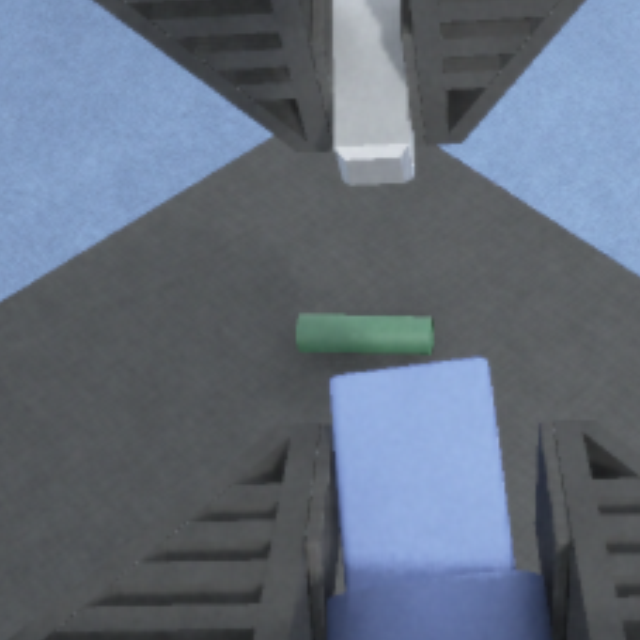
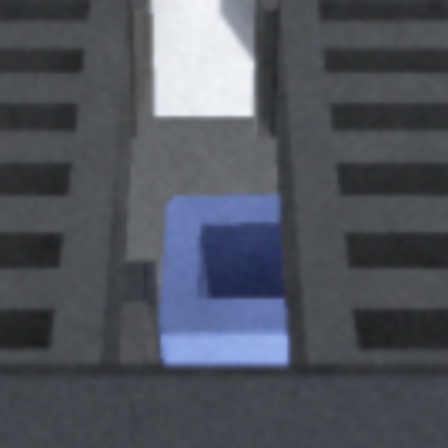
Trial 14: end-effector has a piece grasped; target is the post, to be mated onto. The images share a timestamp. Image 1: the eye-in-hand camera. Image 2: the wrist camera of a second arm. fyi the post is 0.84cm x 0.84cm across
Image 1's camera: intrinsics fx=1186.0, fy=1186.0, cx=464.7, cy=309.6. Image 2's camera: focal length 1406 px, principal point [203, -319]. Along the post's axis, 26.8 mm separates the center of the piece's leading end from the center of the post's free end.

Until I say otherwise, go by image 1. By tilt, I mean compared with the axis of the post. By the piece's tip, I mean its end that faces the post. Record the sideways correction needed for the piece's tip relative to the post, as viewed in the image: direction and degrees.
Right, 4°

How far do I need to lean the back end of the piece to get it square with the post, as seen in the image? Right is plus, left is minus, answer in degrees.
-4°

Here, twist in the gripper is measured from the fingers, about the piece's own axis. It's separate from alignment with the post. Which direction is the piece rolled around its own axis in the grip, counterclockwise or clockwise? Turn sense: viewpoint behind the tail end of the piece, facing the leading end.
Counterclockwise

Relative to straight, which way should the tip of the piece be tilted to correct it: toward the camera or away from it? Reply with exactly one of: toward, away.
toward

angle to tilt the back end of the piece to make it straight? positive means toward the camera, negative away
-2°

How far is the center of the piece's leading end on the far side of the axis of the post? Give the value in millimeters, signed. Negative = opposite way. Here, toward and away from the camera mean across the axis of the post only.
-1

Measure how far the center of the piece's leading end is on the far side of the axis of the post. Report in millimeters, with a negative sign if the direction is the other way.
-1

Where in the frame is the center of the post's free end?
[375, 171]

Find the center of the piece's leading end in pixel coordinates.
[415, 391]

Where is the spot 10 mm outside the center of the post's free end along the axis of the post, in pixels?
[377, 250]

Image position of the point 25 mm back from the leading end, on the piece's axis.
[440, 629]

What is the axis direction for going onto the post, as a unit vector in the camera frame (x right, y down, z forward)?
[-0.05, -0.93, 0.36]

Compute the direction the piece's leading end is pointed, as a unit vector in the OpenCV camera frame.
[-0.11, -0.91, 0.39]

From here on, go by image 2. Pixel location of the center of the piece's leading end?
[241, 260]

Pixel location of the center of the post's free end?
[203, 86]

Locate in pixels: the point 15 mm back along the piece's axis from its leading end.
[249, 345]

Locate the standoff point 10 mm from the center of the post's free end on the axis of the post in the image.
[203, 154]

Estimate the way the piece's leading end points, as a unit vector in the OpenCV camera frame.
[-0.07, -0.84, -0.54]

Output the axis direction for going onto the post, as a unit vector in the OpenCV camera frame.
[0.00, -0.82, -0.57]

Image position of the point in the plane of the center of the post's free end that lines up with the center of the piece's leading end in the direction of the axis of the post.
[245, 88]

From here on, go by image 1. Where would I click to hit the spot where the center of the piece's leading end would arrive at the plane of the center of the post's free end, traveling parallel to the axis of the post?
[408, 168]

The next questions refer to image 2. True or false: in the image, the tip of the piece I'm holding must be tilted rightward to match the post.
True

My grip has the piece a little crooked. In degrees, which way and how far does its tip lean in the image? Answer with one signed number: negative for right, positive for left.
4°

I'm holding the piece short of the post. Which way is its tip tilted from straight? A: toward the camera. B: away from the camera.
B

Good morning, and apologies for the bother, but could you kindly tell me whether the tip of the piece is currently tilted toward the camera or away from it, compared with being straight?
Away
